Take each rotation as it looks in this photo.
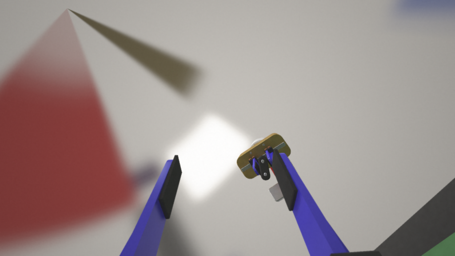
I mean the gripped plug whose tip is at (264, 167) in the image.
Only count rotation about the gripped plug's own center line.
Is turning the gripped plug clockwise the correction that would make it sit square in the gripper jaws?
no
